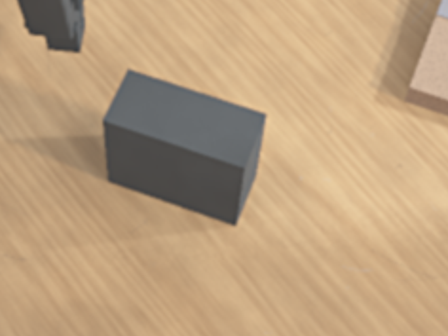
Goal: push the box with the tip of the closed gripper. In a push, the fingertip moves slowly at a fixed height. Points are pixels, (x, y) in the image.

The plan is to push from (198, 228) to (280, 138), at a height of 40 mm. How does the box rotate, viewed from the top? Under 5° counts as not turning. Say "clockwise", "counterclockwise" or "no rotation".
counterclockwise
